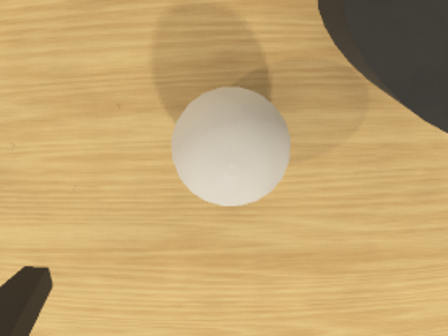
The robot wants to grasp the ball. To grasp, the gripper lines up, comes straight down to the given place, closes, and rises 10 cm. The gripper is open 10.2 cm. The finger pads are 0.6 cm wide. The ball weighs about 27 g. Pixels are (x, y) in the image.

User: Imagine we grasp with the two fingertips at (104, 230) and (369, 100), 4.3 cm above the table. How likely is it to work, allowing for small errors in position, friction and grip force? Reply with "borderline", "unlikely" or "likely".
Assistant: unlikely
